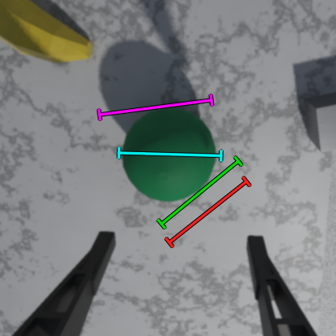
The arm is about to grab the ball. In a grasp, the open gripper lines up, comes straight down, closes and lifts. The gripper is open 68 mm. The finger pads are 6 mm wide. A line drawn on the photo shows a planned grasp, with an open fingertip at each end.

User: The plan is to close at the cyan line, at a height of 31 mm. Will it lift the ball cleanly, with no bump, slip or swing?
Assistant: Yes.
